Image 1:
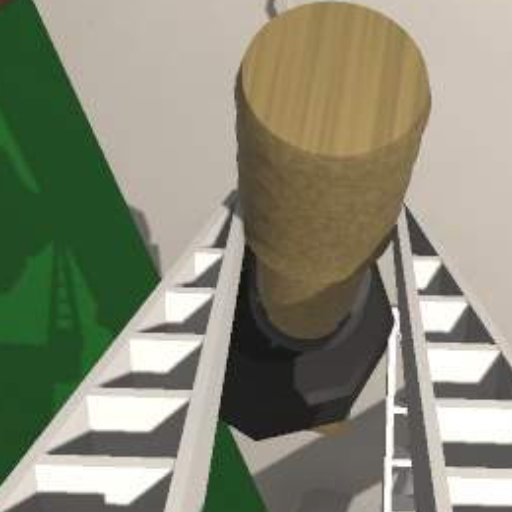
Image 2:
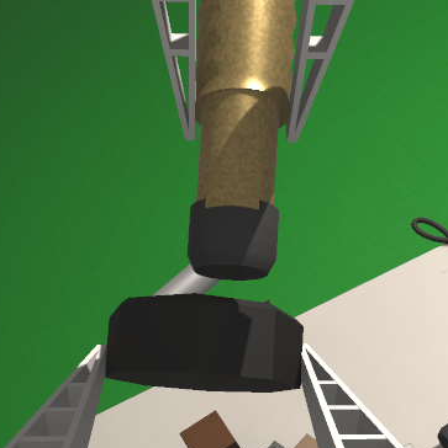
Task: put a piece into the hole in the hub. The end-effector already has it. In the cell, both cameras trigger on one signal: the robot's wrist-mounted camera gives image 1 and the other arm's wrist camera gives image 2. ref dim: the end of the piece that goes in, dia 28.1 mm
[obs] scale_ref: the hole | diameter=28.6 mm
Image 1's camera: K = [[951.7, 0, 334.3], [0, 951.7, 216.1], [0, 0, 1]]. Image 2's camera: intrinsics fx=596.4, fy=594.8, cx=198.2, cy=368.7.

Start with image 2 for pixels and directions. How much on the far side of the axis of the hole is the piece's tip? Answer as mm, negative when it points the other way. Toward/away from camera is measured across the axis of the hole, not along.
-3.1
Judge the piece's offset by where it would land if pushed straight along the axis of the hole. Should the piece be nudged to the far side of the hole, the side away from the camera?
Yes
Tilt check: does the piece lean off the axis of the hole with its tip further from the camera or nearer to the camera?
Further
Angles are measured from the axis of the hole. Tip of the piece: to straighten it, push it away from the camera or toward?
Toward
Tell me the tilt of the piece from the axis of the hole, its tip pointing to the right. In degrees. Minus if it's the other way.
0
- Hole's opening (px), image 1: (271, 311)
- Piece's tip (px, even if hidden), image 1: (306, 303)
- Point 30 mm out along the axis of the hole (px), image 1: (274, 257)
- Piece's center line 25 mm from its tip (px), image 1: (311, 262)
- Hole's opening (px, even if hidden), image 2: (200, 312)
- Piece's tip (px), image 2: (230, 272)
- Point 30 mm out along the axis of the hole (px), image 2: (206, 222)
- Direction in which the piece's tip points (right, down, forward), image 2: [-0.06, 1.00, -0.05]
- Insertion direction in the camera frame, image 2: [-0.07, 0.99, -0.11]
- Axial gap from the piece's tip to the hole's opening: 12.7 mm
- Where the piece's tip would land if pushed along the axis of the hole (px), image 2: (228, 312)
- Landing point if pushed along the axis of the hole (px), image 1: (303, 324)
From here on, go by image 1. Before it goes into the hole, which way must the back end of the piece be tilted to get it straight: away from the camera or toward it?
The back end must be tilted 4° away from the camera.
